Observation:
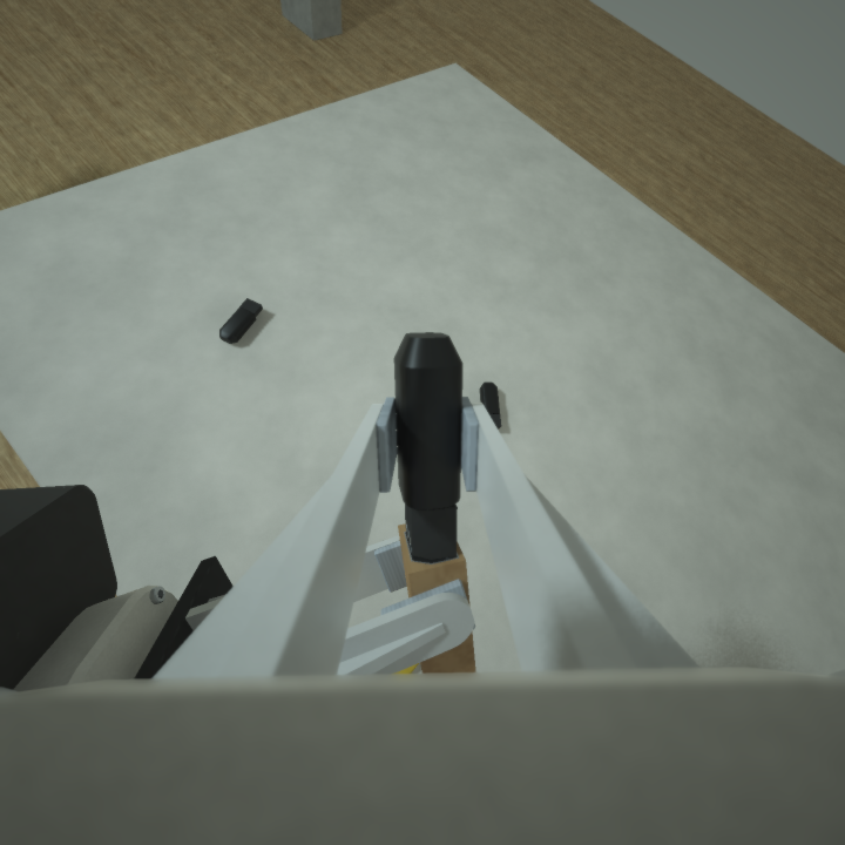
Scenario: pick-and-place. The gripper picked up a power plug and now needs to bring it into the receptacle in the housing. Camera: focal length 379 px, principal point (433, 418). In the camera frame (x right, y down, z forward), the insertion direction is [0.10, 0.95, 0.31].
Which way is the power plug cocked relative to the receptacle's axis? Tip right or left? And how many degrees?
6° left
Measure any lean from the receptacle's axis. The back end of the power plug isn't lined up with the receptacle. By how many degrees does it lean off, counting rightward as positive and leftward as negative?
+6°
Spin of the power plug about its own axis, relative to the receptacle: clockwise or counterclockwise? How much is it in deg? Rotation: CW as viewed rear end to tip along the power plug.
0°
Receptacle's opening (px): (428, 541)
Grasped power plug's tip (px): (428, 538)
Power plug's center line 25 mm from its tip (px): (427, 457)
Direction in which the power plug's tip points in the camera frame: [0.00, 0.95, 0.31]
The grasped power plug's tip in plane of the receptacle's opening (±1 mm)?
Yes
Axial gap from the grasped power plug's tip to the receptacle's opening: 0.8 mm
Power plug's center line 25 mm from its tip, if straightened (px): (418, 458)
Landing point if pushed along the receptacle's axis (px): (428, 541)
